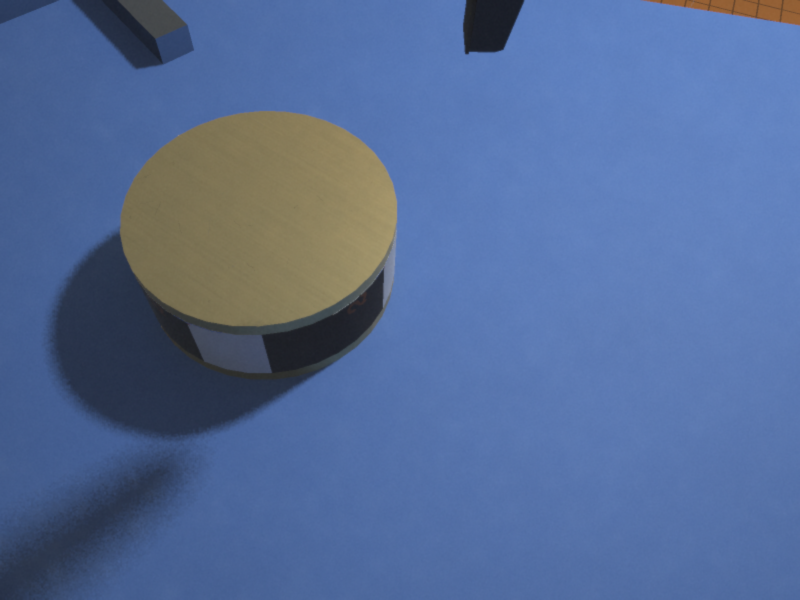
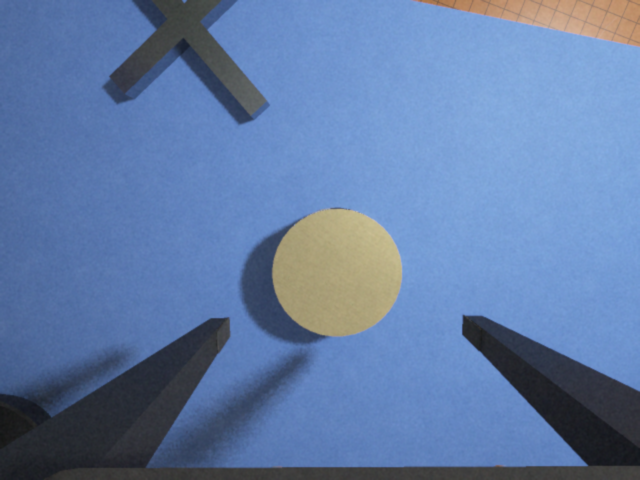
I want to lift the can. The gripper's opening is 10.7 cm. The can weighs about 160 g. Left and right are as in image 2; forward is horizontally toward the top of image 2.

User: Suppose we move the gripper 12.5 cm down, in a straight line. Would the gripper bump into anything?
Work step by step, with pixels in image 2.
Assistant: Path of the gripper's tip: (345, 325) to (336, 270)
Height above the table: 10.6 cm to -1.9 cm
After 10.7 cm, a finger hits the table at (408, 268).
Answer: Yes

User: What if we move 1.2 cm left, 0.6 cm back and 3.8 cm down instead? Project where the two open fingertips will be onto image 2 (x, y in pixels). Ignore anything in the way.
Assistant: (226, 312) and (413, 310)

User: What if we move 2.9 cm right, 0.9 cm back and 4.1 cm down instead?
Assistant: (299, 317) and (485, 315)
